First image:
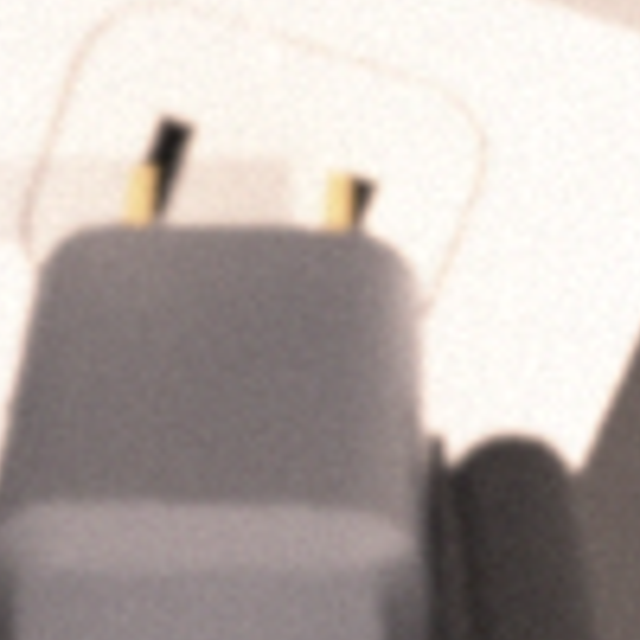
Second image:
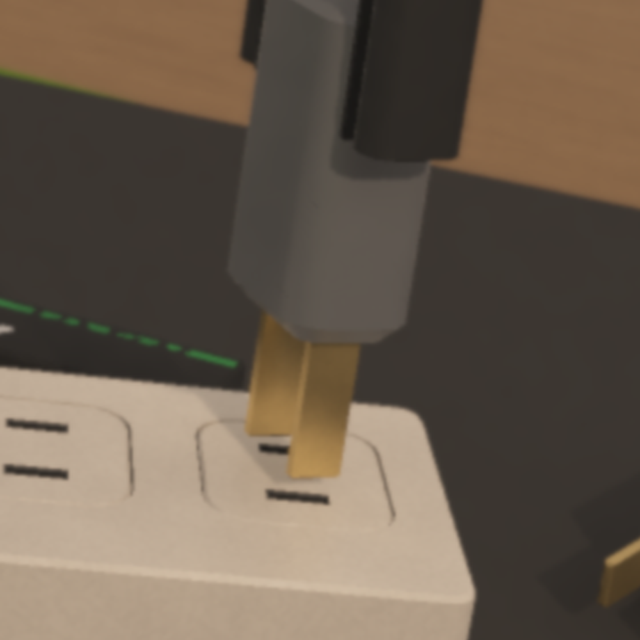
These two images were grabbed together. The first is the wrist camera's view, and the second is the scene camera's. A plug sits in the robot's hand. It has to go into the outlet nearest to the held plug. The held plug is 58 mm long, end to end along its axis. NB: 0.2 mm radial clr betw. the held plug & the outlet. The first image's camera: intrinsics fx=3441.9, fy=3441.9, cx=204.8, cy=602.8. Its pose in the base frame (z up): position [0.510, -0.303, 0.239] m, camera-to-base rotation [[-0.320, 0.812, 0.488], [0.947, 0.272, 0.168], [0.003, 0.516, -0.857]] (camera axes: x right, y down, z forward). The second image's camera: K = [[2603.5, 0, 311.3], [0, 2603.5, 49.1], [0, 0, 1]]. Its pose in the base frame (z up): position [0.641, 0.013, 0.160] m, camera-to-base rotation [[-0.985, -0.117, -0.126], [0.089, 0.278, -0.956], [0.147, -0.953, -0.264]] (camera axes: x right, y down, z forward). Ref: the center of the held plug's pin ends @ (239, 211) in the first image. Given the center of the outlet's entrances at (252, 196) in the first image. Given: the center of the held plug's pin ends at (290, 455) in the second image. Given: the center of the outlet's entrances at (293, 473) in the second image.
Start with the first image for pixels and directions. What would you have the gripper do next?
Swing the plug's rear end 3 degrees right, pivoting on its leading end. Roll it 19 degrees clockwise, as seen from its rear end. Move the plug 0.9 mm right. Then slide it straight in.
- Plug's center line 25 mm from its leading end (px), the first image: (223, 380)
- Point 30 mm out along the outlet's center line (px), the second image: (330, 237)
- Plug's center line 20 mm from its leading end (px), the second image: (314, 296)
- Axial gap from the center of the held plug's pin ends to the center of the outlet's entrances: 1.9 mm
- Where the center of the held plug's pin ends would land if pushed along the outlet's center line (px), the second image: (288, 470)
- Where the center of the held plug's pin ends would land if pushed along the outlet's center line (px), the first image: (239, 199)

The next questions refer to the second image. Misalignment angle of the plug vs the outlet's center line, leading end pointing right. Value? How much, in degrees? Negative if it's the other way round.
0
